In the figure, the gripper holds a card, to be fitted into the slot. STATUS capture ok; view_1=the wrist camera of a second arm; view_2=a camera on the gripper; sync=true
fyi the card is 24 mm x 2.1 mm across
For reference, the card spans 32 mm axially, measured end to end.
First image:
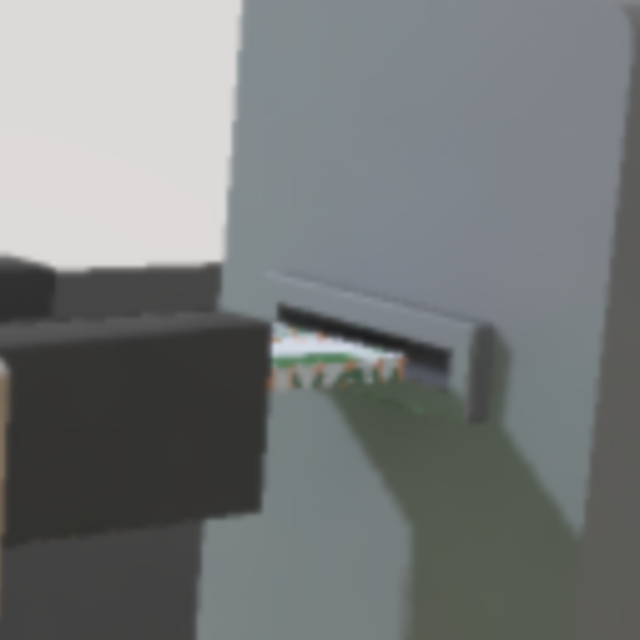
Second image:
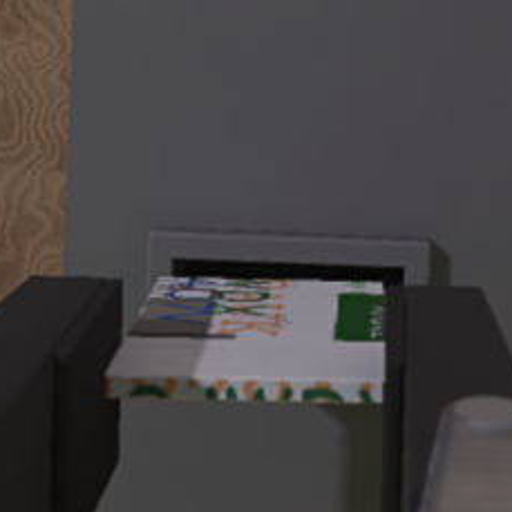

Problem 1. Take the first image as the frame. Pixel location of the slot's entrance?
[360, 345]
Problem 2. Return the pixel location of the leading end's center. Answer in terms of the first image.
[322, 346]
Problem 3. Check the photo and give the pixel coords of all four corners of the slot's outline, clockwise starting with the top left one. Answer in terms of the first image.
[278, 304], [450, 351], [447, 389], [275, 340]
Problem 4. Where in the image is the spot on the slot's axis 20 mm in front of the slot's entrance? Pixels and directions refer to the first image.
[194, 359]
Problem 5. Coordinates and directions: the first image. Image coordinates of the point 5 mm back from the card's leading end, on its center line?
[281, 349]
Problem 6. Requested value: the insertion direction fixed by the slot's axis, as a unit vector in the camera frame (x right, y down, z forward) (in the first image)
[0.84, -0.11, 0.53]
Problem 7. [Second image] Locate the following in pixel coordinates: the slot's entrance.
[288, 280]
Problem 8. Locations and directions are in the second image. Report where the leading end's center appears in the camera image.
[271, 289]
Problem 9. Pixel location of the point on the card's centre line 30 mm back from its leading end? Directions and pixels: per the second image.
[246, 382]
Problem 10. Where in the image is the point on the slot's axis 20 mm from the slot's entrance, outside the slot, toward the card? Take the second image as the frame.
[275, 334]
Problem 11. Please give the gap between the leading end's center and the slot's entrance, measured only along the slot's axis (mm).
3 mm
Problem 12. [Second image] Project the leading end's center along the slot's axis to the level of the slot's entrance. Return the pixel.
[273, 281]
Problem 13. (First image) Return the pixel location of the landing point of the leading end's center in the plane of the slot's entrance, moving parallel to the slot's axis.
[348, 344]
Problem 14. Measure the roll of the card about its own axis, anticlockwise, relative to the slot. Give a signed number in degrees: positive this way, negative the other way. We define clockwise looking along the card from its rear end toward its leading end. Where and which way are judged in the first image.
1
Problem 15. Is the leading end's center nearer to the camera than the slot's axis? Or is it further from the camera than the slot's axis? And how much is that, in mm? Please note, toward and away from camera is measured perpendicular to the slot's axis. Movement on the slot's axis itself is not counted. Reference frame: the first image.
further, 2 mm
